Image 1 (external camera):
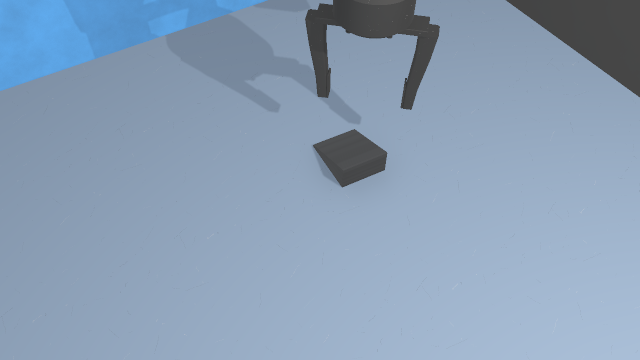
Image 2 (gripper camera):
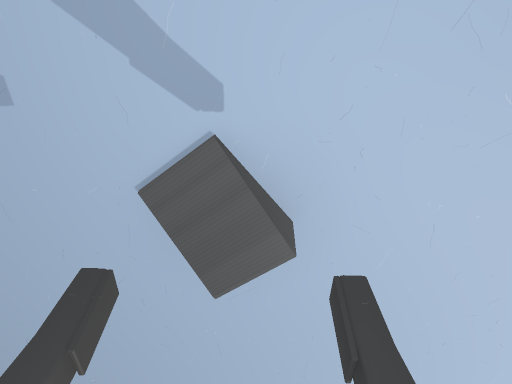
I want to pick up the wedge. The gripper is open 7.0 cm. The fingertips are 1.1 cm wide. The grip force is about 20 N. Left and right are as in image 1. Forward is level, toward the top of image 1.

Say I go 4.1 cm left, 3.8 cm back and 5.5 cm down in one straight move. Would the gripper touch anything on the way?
Yes
